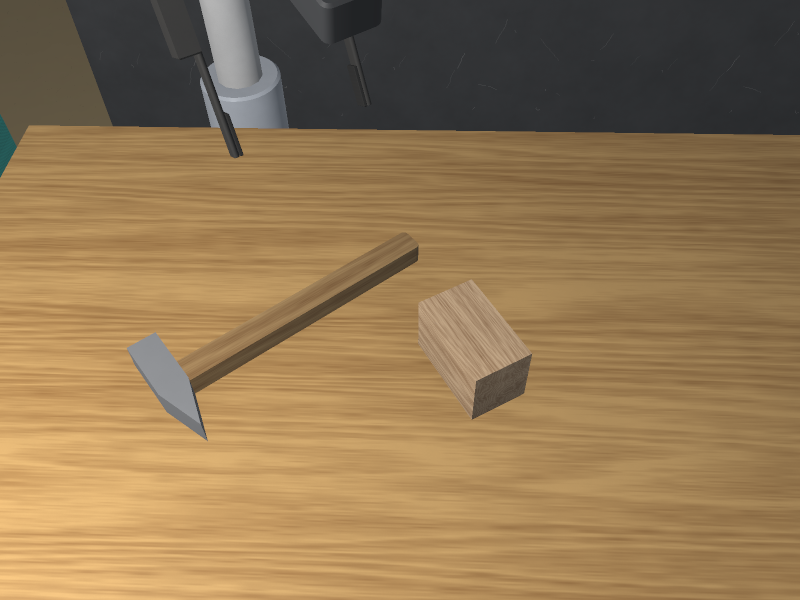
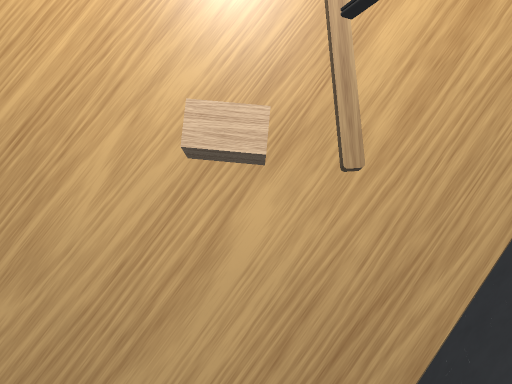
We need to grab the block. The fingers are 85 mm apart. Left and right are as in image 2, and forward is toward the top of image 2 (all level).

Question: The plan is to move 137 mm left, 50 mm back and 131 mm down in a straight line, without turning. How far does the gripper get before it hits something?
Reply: All the way
